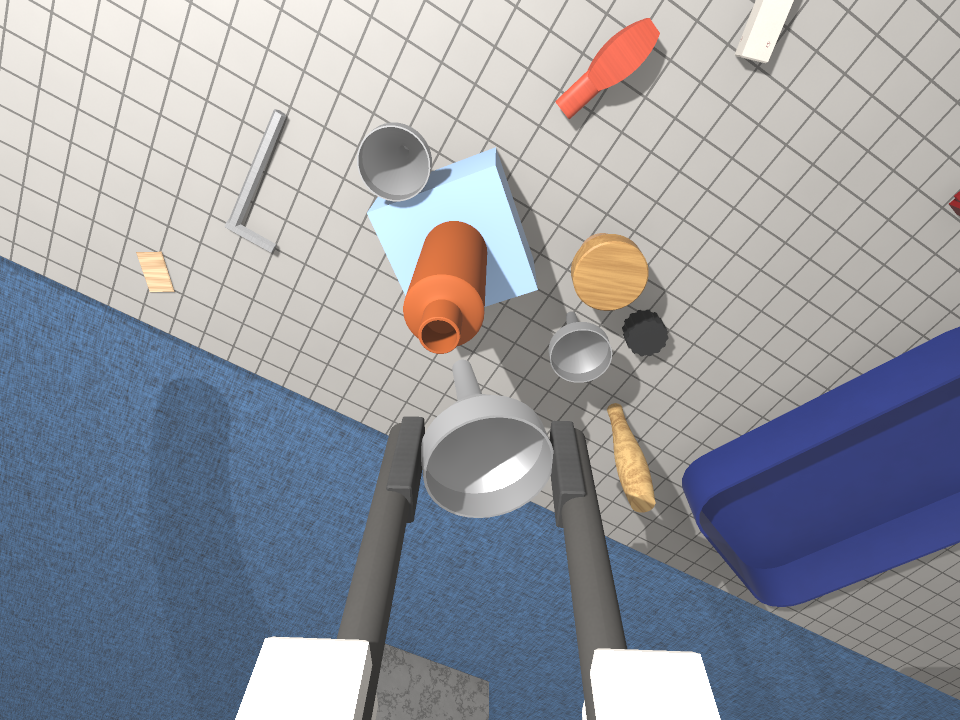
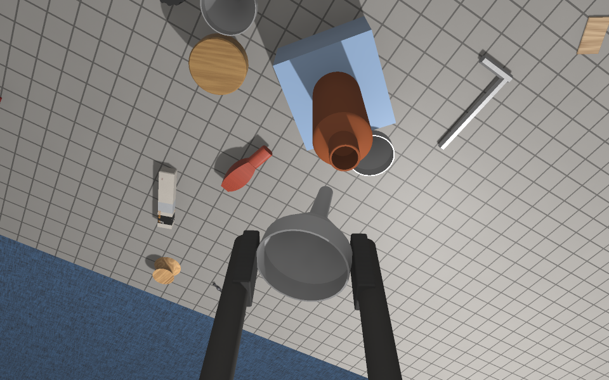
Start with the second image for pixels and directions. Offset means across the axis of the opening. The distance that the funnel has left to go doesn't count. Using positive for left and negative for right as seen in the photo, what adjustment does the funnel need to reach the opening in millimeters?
-12 mm
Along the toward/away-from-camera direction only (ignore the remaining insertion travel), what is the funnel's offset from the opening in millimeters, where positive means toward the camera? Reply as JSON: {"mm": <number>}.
{"mm": -2}
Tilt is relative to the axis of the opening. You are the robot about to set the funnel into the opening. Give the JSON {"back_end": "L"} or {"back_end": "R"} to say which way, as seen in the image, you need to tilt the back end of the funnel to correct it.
{"back_end": "R"}
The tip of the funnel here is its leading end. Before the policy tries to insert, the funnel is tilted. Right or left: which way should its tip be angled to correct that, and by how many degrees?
Left, 11 degrees
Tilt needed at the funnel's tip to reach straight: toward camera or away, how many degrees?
Toward, 2°
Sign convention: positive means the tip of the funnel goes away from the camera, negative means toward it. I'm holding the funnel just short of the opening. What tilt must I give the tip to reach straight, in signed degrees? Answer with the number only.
-2
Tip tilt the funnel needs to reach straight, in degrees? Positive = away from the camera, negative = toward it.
-2°
